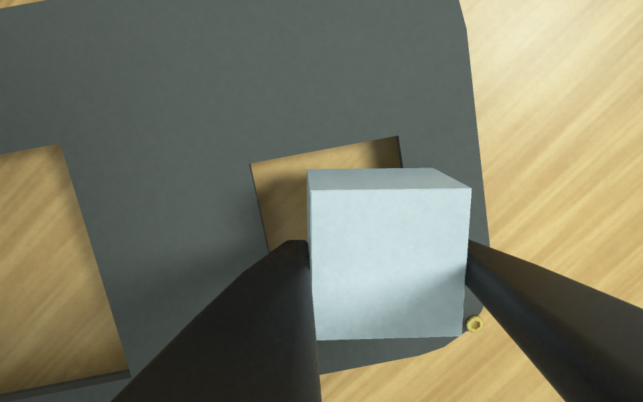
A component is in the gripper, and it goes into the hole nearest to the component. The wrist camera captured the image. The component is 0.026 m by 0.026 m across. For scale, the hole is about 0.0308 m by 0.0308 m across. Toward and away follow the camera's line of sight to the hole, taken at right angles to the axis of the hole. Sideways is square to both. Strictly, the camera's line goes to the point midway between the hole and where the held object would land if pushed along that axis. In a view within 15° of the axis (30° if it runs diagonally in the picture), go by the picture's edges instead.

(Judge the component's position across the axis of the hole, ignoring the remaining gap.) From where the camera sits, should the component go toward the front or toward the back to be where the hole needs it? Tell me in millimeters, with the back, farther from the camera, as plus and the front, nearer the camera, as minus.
-4.3 mm
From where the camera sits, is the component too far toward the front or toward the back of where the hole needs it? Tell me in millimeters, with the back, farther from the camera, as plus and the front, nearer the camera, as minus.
+4.3 mm
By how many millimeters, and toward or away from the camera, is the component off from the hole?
4.3 mm away from the camera.
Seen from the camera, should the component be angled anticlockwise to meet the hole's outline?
Yes
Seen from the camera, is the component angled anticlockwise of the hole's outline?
No
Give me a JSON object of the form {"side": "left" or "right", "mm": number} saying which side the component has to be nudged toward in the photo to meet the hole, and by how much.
{"side": "left", "mm": 5.5}
